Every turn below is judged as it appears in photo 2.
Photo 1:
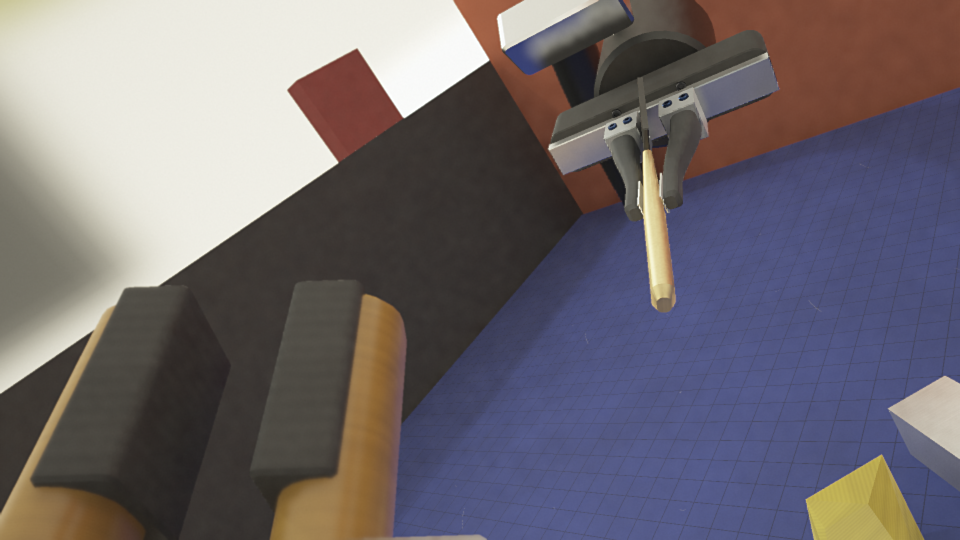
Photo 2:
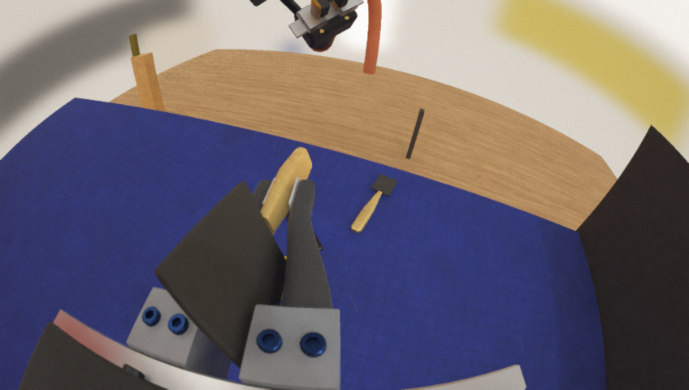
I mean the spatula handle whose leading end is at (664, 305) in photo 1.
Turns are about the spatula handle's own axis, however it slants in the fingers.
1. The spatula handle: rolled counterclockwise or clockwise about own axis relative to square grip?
Counterclockwise
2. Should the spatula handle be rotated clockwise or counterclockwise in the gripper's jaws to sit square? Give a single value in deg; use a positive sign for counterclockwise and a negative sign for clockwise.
-18.8
